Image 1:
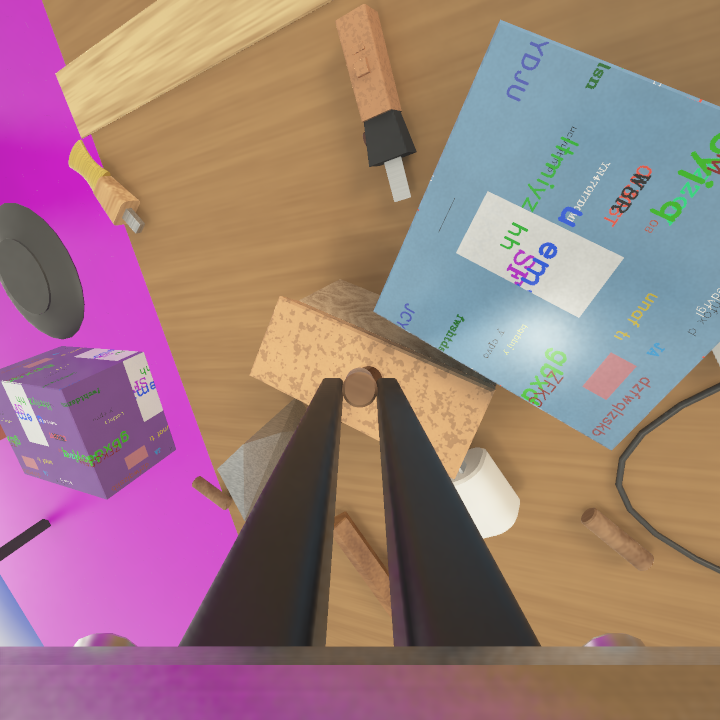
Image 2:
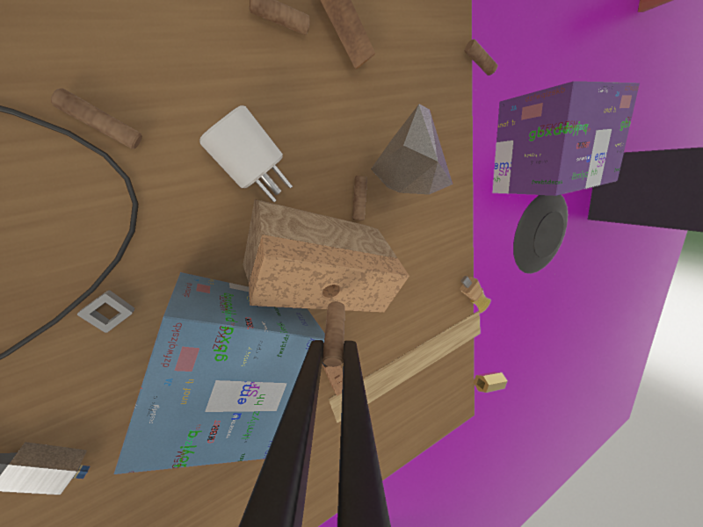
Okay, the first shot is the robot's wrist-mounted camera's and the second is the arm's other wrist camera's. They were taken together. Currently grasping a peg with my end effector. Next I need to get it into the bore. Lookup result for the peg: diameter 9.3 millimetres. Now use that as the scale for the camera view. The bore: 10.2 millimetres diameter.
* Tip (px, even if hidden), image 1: (359, 381)
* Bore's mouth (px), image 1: (367, 380)
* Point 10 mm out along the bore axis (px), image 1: (359, 382)
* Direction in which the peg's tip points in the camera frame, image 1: [0.00, 0.00, 1.00]
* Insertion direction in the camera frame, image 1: [0.30, 0.00, 0.95]
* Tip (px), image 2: (336, 306)
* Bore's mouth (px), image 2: (331, 292)
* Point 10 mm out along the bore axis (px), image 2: (336, 305)
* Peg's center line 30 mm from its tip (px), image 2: (332, 359)
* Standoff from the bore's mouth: 10 mm
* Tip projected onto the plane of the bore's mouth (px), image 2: (331, 292)
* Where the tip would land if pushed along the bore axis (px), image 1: (367, 379)
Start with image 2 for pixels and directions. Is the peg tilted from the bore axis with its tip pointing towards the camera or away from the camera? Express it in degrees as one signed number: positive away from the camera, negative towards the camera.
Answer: 4
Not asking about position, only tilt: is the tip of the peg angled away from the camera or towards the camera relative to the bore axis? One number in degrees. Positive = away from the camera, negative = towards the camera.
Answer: 4
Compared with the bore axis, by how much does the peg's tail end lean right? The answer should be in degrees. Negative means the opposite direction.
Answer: -17
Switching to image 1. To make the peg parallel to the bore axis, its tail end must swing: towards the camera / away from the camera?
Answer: Away
